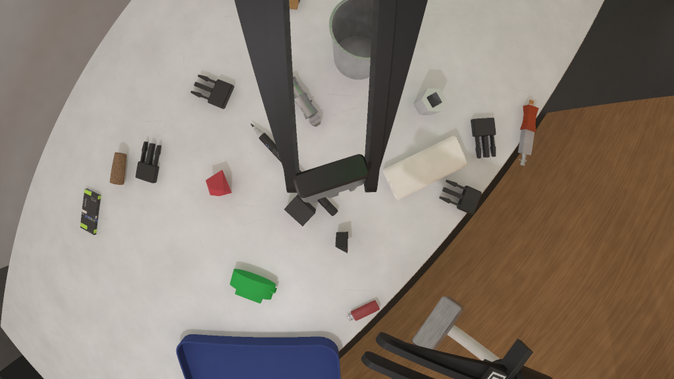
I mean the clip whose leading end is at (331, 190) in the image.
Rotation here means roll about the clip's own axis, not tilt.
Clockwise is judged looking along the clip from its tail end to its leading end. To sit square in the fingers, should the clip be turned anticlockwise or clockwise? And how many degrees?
clockwise, 18 degrees
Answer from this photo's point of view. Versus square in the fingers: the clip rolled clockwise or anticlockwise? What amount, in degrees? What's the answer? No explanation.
anticlockwise, 18 degrees
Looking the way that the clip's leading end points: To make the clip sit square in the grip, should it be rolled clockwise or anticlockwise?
clockwise
